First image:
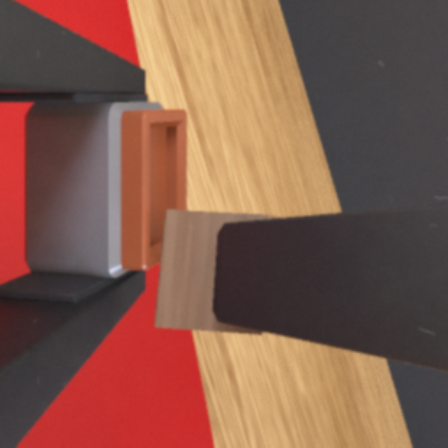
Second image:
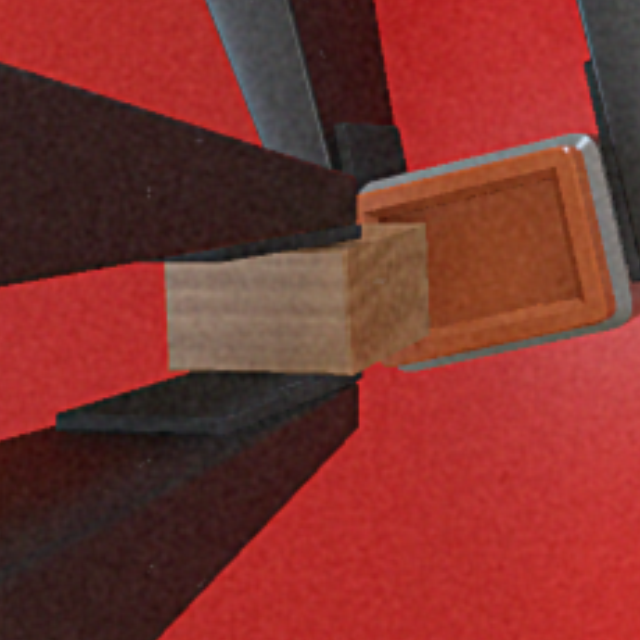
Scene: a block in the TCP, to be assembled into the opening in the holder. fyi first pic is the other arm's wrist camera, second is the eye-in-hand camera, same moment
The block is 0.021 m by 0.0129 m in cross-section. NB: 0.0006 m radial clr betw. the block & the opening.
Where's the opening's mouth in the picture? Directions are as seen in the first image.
(168, 184)
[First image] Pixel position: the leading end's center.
(170, 265)
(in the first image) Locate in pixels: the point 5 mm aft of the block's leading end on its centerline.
(195, 267)
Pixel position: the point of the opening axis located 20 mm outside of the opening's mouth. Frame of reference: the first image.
(267, 187)
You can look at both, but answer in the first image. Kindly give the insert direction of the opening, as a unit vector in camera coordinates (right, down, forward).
[-0.98, 0.00, 0.19]
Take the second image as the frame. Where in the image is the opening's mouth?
(472, 258)
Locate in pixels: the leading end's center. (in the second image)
(346, 278)
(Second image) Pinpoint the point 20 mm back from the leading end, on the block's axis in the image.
(255, 311)
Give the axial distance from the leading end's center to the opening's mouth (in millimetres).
1.0 mm
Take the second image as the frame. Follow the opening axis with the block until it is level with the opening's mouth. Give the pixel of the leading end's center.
(350, 277)
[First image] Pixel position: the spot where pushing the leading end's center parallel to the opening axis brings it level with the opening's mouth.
(165, 265)
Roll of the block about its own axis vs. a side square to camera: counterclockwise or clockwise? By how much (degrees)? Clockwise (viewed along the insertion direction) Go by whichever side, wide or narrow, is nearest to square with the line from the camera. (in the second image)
clockwise, 18.7°
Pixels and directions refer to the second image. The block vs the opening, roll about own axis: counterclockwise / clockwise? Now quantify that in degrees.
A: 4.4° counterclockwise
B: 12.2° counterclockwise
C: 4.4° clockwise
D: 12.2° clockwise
D
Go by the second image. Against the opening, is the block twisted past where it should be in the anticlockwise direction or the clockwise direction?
clockwise
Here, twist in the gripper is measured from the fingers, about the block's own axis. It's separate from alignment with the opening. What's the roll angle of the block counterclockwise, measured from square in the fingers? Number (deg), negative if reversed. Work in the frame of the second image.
0.0
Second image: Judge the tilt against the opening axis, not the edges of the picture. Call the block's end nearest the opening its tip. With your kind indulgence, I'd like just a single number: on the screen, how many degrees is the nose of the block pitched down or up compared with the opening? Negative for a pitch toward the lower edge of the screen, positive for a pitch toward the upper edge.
+3.4°
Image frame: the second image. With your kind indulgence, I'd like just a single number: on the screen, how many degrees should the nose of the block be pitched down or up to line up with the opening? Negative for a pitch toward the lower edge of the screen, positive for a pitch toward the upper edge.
-3.4°
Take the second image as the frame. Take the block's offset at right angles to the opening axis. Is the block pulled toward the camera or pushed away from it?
pushed
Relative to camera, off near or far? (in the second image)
Far
